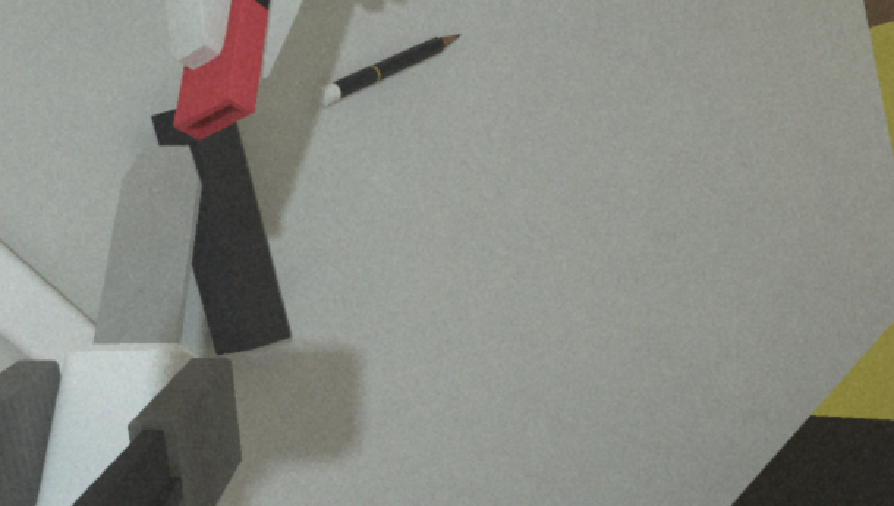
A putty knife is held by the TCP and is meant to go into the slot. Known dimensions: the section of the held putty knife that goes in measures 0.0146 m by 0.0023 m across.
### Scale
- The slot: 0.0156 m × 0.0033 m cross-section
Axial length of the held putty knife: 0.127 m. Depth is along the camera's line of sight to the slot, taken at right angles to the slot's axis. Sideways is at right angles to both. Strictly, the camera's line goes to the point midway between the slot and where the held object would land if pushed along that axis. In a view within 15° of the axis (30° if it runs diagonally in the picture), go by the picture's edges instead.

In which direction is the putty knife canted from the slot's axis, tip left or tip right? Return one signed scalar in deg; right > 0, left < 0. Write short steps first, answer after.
Tip at (167, 147)
50 mm back along its center line: (129, 390)
If it were straight, that would be at (124, 392)
The difference has a component of 5.2 px right
At about 6.24 px/mm, that's 5.2 / 6.24 = 0.8 mm
Its tail end leans asin(0.8 / 50) = 1° that way, so its tip points left
So: -1

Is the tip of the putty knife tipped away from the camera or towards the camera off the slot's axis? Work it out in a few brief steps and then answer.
If it were straight, the putty knife would be seen about 60° from end-on
It's seen about 58° from end-on
Its tail end leans 60 - 58 = 2° towards the camera, so its tip points away from the camera
So: Away

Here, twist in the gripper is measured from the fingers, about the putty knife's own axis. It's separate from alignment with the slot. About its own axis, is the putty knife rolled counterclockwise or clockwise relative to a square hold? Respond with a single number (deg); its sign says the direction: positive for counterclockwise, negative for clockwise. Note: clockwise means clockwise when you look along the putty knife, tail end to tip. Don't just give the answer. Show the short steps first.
Across its tip, its midline runs from (145, 147) to (189, 147)
Square in the fingers, that would run from (145, 147) to (189, 147)
So it's rolled about 0°
So: 0

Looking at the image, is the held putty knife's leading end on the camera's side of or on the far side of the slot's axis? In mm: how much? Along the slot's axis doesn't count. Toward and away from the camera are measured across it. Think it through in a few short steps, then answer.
Tip at (167, 147), slot at (213, 120)
Gap along the axis ≈ 11.6 mm
Pushed straight in, it lands at (176, 98)
Its miss has a component of 12.5 px towards the camera
Scale that way ≈ 2.62 px/mm
Offset = 12.5 / 2.62 = 4.8 mm
So: Camera's side, 4.8 mm

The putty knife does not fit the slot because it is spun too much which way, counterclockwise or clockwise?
clockwise

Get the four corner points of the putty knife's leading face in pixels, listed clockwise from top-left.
(144, 146), (188, 145), (190, 149), (147, 149)

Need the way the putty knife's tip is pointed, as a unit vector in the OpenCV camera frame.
[-0.02, -0.93, 0.37]

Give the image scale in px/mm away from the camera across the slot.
2.5
